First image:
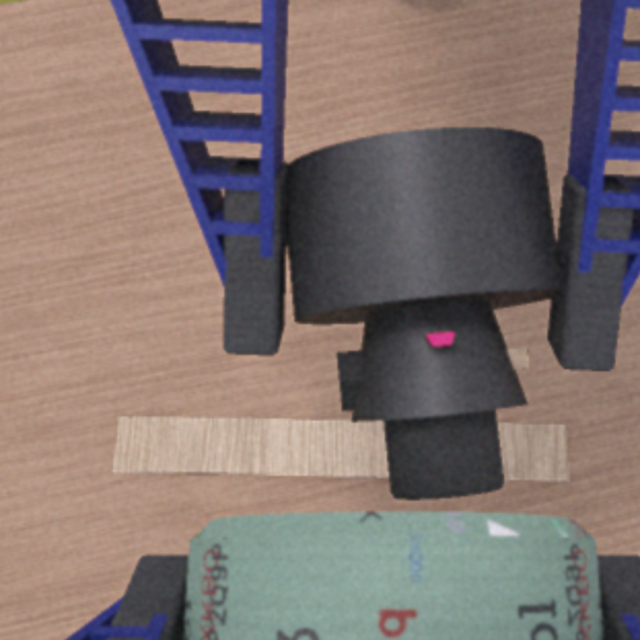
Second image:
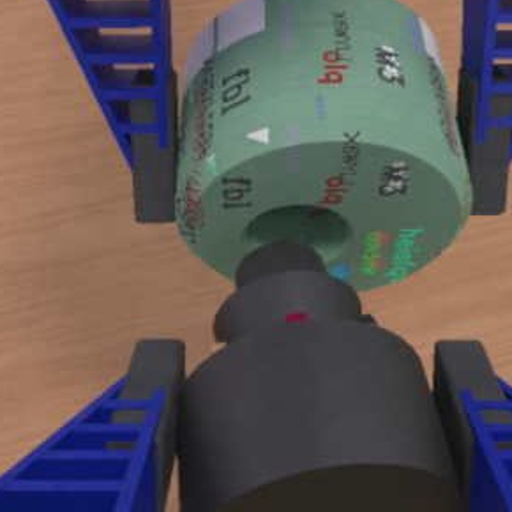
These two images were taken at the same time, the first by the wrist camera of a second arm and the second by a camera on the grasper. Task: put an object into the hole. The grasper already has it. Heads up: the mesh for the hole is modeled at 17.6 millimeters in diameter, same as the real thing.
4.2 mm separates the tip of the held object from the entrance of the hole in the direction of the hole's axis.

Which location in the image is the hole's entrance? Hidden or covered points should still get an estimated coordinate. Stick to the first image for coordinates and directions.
(427, 523)
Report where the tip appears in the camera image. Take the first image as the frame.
(447, 492)
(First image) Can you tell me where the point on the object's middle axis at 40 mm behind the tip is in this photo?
(416, 203)
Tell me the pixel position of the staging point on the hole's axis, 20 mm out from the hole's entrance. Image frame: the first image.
(424, 371)
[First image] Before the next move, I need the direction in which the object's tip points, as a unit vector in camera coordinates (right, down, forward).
[0.10, 0.98, -0.15]
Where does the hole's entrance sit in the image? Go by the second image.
(297, 237)
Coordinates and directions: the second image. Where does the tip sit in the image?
(279, 271)
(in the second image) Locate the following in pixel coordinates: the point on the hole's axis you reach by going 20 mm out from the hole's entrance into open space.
(303, 346)
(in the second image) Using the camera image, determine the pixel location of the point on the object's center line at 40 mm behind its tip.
(319, 499)
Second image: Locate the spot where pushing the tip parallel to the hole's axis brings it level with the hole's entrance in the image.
(278, 250)
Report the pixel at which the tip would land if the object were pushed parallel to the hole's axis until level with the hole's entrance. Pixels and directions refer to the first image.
(448, 524)
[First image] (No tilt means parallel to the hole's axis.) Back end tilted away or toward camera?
toward
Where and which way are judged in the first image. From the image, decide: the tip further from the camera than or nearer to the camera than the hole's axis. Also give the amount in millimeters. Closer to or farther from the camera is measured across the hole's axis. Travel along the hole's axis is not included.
Further, 3.9 mm
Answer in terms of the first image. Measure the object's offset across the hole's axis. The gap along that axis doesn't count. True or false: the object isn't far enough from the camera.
False
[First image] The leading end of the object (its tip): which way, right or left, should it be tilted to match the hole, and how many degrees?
Left, 5°
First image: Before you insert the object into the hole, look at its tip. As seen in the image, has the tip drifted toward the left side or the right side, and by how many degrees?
The right side, 5 degrees
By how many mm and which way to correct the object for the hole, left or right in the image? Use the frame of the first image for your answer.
2.9 mm left
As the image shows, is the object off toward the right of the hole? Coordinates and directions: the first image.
Yes
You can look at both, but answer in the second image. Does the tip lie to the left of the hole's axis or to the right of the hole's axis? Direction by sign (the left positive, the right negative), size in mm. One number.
3.3
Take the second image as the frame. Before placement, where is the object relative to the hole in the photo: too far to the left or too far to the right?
It's too far to the left.
